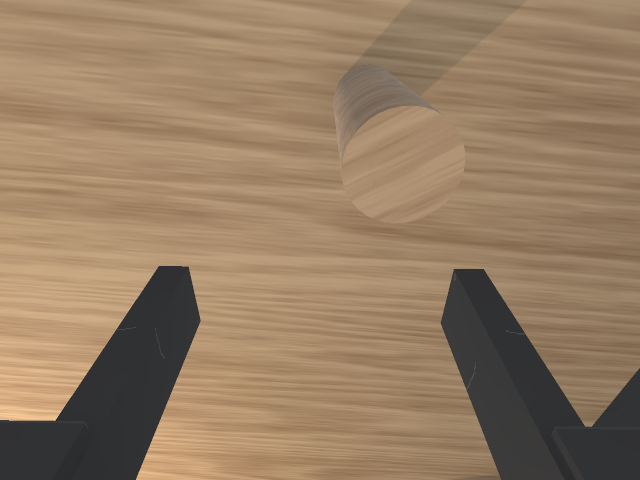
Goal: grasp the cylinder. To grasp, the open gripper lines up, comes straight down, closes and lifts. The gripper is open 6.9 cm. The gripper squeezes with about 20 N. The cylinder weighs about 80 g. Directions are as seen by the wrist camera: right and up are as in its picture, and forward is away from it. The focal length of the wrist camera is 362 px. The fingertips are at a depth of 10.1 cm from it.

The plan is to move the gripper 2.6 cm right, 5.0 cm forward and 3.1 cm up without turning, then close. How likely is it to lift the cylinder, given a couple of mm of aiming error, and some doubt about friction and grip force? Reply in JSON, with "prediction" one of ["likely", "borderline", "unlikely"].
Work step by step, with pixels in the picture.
Open fingertips: [301, 198] and [467, 199]
Their height above the table: 8.6 cm
Way in: clear.
The fingers overlap it by 2.8 cm from their tips.
They meet a corner or a slope.
That's too steep for friction to hold.
Answer: {"prediction": "unlikely"}

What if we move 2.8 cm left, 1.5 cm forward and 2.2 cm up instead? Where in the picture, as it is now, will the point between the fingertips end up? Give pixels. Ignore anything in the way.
[232, 215]

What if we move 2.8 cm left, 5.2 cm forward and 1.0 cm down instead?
[255, 298]

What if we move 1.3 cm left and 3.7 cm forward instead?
[286, 277]

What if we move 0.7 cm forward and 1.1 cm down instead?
[320, 323]
